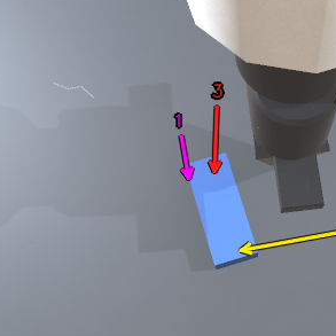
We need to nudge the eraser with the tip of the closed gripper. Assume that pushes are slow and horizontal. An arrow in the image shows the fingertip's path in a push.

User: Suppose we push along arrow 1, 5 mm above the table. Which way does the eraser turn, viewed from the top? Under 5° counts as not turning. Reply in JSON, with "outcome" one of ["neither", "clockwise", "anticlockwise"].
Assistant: {"outcome": "anticlockwise"}
